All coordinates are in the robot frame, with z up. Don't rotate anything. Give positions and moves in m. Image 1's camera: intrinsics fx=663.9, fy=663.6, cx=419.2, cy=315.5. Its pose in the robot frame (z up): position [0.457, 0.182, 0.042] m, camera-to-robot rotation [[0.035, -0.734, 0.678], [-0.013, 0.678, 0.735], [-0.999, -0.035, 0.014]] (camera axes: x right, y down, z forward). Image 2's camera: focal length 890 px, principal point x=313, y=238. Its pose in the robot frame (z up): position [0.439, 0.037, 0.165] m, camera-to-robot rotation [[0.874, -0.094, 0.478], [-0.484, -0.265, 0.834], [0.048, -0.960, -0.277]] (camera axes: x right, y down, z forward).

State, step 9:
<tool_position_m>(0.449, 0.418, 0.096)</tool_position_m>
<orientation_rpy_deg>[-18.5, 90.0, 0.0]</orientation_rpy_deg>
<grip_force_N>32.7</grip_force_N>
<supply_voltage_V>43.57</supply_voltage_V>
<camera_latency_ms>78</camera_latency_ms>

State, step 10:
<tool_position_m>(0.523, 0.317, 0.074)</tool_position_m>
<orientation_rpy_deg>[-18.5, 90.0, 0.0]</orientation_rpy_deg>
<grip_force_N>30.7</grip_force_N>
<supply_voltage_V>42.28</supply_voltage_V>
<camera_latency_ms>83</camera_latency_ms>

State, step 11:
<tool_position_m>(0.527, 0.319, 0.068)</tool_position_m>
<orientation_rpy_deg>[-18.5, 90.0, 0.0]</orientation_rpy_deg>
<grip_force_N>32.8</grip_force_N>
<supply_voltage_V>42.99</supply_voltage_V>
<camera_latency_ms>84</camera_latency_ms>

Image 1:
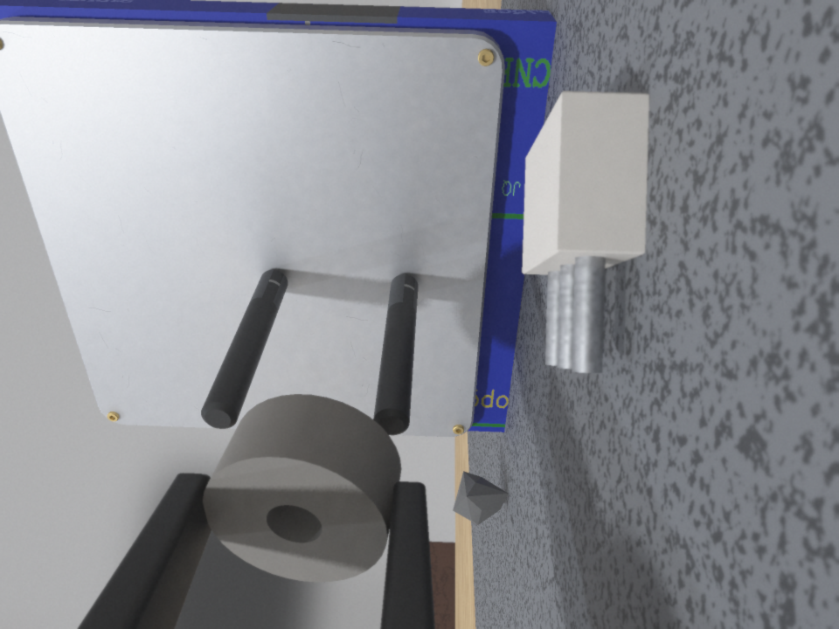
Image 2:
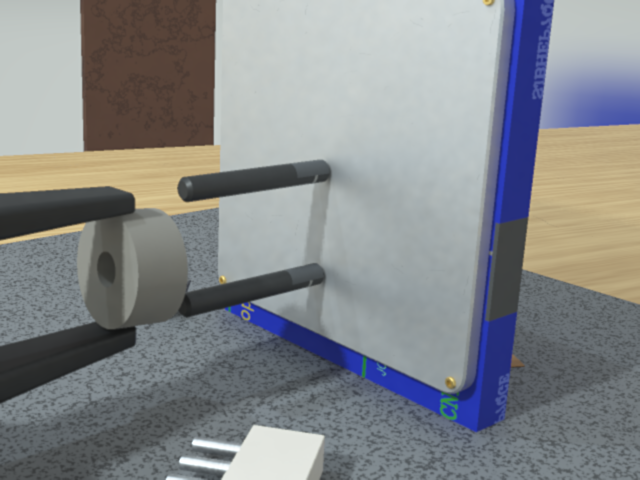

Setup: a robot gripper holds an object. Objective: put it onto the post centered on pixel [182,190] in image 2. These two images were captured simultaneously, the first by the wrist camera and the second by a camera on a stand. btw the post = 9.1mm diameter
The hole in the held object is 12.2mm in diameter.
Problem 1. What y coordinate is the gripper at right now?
0.319

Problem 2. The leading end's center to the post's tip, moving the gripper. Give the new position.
(0.537, 0.319, 0.094)
